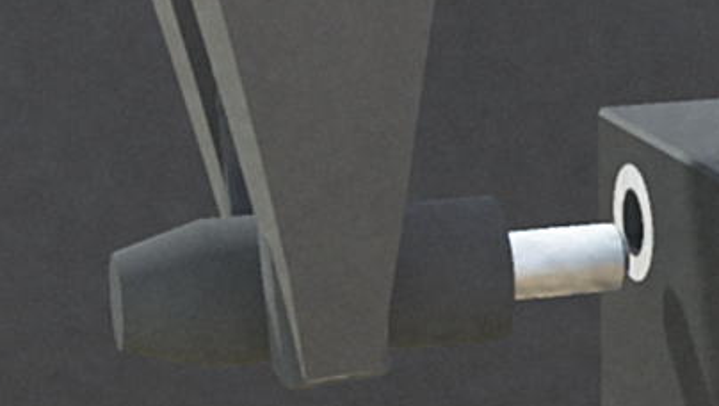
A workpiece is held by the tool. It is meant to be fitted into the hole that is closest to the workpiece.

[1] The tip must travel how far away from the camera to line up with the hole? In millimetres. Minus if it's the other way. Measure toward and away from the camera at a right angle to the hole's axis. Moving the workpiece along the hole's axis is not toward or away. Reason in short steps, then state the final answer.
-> Tip at (622, 256), hole at (633, 222)
Gap along the axis ≈ 2.7 mm
Pushed straight in, it lands at (652, 253)
Its miss has a component of 16.8 px closer to the camera
Scale that way ≈ 3.77 px/mm
Offset = 16.8 / 3.77 = 4.5 mm
Answer: 4.5
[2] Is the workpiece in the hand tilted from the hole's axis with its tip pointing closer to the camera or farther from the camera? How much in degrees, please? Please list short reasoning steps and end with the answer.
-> Tip at (622, 256)
30 mm back along its center line: (265, 288)
If it were straight, that would be at (265, 288)
The difference has a component of 0.0 px closer to the camera
At about 2.11 px/mm, that's 0.0 / 2.11 = 0.0 mm
Its back end leans asin(0.0 / 30) = 0° that way
Answer: 0°
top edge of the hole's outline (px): (630, 187)
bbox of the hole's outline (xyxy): [622, 188, 644, 257]
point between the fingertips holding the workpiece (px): (309, 342)
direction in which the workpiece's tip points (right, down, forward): [0.96, -0.07, 0.27]
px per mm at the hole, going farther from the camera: 3.7
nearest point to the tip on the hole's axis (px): (603, 225)
